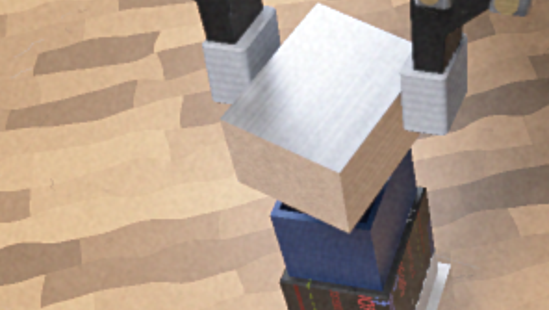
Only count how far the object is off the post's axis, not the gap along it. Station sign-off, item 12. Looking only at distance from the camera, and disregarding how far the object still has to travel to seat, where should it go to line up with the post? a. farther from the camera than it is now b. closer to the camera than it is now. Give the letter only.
a
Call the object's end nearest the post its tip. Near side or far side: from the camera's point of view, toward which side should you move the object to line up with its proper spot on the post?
Far side
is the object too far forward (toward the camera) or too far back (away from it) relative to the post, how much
too far forward, 4 mm
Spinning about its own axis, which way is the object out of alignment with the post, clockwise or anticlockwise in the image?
It's out clockwise.
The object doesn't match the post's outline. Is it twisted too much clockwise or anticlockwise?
clockwise
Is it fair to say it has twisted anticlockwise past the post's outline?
No
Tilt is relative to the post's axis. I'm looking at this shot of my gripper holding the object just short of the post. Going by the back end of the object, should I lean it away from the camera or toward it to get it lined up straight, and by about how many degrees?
Away from the camera, 6°
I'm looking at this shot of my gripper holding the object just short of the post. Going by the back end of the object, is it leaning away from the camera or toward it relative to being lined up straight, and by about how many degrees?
Toward the camera, 6°
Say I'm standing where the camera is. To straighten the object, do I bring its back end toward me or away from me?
Away
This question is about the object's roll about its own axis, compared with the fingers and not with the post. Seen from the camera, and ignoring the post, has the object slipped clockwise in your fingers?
Yes
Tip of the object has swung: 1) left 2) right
1
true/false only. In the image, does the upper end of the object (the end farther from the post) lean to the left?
false
